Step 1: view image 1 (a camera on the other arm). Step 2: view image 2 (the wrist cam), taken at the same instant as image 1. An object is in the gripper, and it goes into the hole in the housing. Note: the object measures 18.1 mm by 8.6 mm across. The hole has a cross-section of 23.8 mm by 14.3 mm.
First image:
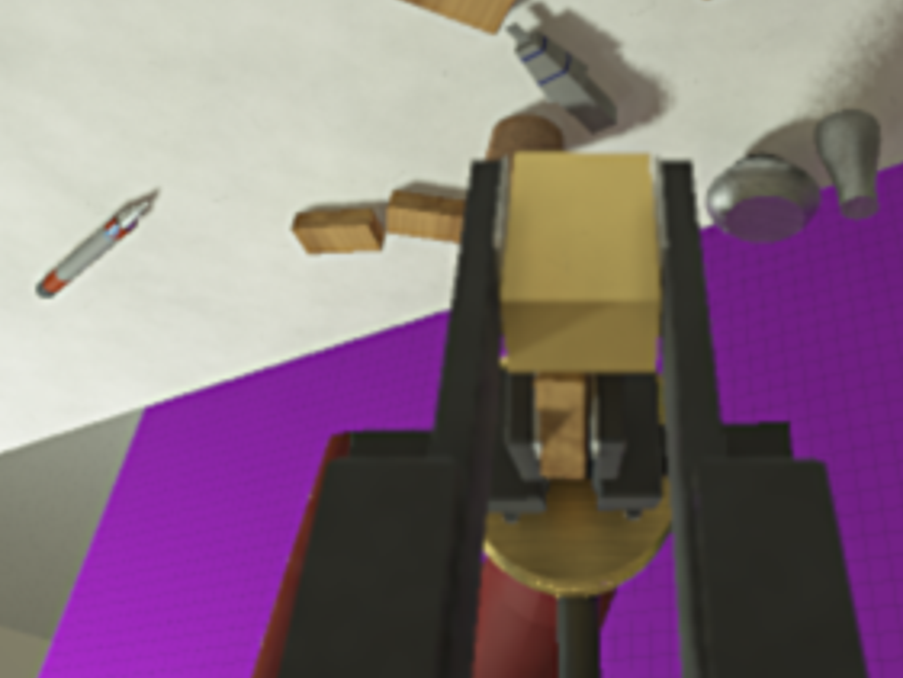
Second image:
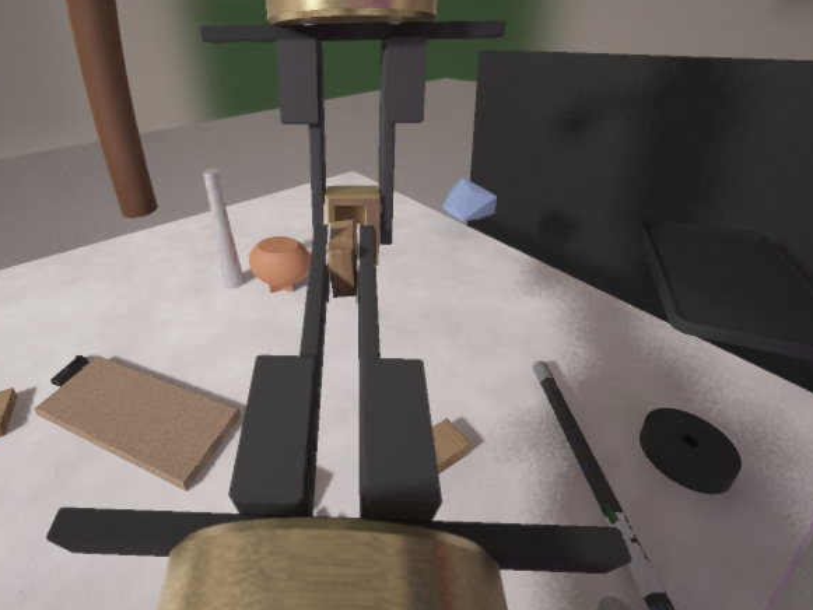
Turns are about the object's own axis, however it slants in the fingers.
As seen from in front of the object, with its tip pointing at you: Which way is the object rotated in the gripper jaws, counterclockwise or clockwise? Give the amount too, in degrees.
clockwise, 6.5°
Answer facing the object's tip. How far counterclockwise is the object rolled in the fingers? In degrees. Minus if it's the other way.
-6.5
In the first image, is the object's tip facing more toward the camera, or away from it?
toward
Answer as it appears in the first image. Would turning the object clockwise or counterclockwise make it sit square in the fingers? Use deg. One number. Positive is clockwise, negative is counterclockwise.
-6.5
